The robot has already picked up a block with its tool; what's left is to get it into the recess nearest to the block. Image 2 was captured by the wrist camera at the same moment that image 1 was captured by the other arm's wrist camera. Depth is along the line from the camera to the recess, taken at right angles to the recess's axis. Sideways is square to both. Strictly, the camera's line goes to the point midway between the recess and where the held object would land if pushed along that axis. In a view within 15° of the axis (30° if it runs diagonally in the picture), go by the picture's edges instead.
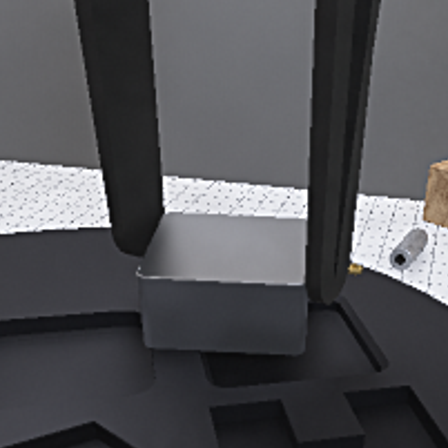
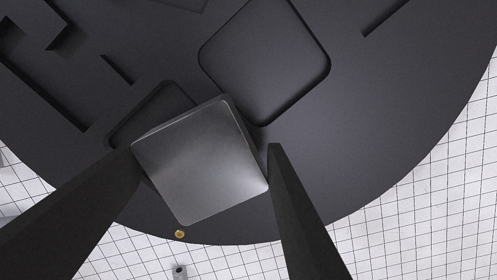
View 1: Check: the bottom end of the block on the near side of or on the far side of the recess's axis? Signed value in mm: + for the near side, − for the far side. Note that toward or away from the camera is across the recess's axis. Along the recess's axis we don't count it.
-12.6
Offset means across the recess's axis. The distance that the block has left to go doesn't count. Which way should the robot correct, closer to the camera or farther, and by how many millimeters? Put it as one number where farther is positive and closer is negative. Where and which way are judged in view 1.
-12.6 mm
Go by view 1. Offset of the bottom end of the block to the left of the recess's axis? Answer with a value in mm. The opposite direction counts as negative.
17.1
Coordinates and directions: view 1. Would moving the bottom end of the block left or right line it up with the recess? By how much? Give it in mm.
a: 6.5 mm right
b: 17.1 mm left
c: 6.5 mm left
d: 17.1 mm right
d
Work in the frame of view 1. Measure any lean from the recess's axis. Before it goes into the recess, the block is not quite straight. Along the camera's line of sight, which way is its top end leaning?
Toward the camera
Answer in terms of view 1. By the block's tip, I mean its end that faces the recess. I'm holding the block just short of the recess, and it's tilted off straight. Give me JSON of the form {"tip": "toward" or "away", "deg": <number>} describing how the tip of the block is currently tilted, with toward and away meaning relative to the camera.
{"tip": "away", "deg": 2}
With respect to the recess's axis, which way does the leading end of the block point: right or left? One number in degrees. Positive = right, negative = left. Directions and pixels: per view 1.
-1
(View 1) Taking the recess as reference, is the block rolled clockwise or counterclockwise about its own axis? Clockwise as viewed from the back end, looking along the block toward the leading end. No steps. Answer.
Clockwise
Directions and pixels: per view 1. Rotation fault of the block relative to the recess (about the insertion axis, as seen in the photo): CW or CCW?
CW
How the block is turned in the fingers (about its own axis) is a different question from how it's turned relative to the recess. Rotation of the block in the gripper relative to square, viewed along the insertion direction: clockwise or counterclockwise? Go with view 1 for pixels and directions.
Counterclockwise
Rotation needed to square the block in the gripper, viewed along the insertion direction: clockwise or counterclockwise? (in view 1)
Clockwise
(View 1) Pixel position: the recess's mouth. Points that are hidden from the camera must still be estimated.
(283, 334)
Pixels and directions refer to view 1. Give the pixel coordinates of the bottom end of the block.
(231, 312)
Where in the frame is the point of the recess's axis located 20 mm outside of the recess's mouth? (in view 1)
(284, 276)
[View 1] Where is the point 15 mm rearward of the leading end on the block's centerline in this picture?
(230, 271)
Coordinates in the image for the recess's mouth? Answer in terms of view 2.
(170, 146)
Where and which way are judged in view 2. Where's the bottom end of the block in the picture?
(208, 151)
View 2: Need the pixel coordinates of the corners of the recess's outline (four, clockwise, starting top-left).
(103, 143), (169, 79), (236, 150), (172, 203)
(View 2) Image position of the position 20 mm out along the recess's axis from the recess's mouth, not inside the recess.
(160, 161)
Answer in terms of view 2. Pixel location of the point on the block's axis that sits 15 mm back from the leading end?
(204, 161)
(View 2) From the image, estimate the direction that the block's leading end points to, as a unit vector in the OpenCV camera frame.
[-0.02, -0.31, 0.95]
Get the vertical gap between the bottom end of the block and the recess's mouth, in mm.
1.4 mm
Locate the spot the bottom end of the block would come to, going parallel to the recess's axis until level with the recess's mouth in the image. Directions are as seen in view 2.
(208, 150)
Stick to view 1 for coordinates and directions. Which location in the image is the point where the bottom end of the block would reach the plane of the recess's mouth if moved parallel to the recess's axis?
(231, 316)
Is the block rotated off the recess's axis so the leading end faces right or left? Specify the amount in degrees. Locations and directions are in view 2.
Right, 2°
